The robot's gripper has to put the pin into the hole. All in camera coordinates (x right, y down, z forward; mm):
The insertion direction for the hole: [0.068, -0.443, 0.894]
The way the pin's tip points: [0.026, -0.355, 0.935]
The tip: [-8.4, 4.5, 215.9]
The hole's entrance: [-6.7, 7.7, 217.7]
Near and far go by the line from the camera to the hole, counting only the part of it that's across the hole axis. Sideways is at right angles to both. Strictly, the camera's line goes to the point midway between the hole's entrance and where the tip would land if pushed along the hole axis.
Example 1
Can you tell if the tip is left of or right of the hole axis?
left

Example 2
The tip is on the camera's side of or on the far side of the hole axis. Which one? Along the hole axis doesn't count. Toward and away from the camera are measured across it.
camera's side

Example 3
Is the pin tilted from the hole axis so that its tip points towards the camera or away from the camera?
away

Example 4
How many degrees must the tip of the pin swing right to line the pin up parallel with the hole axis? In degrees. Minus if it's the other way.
+1
